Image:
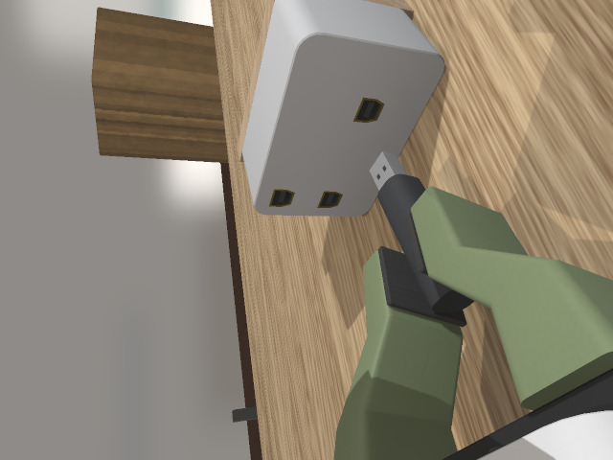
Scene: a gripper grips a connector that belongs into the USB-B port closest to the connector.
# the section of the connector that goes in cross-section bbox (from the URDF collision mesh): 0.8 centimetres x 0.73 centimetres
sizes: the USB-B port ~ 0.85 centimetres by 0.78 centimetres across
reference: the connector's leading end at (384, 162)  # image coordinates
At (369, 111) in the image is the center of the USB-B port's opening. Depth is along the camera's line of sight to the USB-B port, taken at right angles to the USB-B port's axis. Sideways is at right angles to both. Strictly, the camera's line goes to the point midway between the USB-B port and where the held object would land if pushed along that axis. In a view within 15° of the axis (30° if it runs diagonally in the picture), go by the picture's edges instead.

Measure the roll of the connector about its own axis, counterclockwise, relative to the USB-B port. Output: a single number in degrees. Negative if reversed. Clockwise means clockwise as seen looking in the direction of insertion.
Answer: -9
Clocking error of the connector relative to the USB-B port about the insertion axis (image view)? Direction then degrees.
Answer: CW 9 deg
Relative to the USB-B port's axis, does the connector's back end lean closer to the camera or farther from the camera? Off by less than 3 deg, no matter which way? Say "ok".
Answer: ok
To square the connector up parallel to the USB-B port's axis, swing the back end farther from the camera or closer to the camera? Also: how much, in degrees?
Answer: 0 deg
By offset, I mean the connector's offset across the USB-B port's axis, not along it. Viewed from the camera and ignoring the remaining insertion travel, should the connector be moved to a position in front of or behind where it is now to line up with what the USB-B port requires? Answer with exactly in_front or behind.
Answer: behind
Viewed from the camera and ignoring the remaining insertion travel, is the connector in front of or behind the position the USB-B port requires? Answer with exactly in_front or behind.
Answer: in_front
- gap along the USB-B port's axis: 29.4 mm
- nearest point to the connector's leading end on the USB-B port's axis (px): (398, 163)
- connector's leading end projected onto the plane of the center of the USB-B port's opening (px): (356, 109)
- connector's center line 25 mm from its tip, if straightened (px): (414, 220)
